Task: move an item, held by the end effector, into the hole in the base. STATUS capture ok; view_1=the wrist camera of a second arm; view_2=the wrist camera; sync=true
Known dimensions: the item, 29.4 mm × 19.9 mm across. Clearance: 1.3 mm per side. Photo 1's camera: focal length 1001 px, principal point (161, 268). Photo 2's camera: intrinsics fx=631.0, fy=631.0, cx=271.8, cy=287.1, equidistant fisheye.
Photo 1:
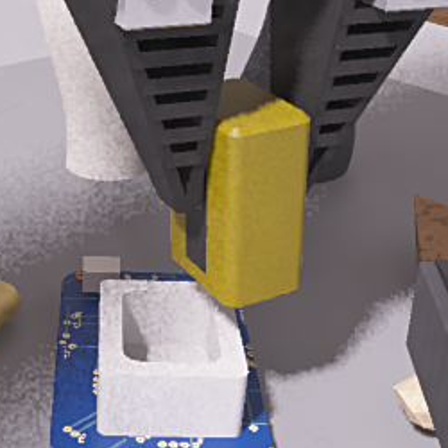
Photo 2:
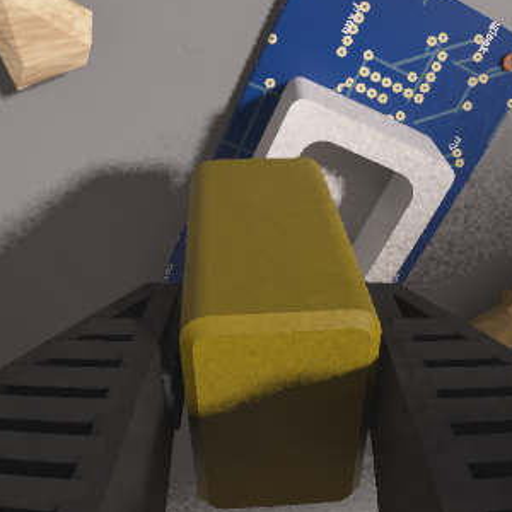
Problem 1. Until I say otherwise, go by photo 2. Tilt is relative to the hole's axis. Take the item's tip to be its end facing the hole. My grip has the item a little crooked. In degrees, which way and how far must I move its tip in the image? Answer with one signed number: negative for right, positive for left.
-4°
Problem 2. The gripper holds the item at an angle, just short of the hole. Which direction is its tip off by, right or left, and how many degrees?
Left, 4 degrees
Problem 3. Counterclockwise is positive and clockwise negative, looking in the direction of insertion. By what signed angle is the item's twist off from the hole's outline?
+24°
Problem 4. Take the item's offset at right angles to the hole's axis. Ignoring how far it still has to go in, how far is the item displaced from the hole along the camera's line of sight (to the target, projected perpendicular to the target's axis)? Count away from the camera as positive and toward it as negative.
-7 mm
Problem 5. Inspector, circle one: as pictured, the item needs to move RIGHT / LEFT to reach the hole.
Right
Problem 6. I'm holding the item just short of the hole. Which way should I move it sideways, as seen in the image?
Right.
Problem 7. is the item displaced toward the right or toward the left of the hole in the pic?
toward the left
